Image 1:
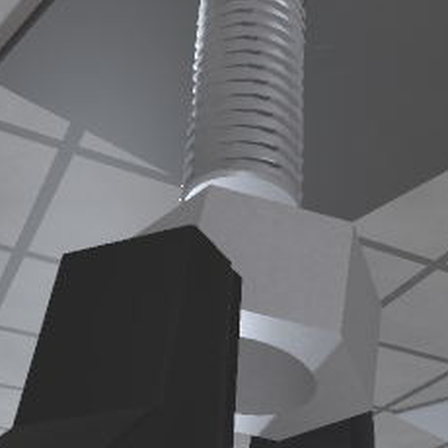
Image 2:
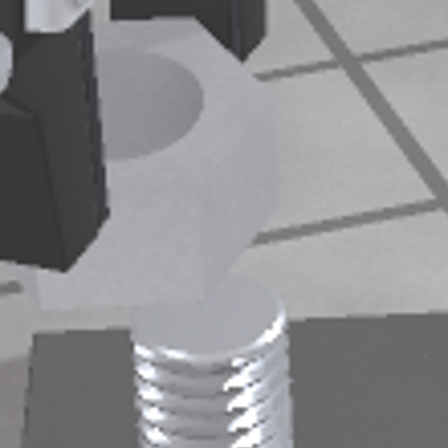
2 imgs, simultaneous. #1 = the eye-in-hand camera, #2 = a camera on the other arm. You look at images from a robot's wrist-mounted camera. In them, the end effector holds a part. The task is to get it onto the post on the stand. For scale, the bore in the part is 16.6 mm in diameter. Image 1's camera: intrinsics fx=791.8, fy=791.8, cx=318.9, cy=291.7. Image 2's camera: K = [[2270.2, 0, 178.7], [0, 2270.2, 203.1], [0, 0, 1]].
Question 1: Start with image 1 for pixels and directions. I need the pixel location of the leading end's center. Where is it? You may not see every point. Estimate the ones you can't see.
(257, 272)

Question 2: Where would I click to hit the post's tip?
(241, 210)

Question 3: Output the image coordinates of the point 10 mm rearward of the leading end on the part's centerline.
(242, 348)

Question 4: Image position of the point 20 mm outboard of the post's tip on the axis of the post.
(233, 352)

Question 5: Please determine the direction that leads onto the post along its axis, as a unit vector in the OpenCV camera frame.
[0.00, -0.88, 0.48]

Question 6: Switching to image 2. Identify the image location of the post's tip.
(207, 311)

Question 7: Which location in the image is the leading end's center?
(124, 216)

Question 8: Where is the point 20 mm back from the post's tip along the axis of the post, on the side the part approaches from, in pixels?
(195, 136)

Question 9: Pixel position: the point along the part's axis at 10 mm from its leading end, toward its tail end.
(116, 134)

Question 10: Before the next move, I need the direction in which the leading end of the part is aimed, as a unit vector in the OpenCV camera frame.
[0.06, 0.76, 0.65]

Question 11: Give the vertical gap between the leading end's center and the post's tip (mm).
13

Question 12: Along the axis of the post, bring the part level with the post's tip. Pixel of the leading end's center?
(134, 331)

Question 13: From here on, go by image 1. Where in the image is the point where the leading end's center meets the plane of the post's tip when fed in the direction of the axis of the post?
(261, 177)

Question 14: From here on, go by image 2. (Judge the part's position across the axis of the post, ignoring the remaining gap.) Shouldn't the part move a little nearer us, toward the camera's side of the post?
No

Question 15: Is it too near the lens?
Yes

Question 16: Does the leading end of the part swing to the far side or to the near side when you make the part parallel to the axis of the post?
near side

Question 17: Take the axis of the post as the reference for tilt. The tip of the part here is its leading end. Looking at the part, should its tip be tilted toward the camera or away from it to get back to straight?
toward
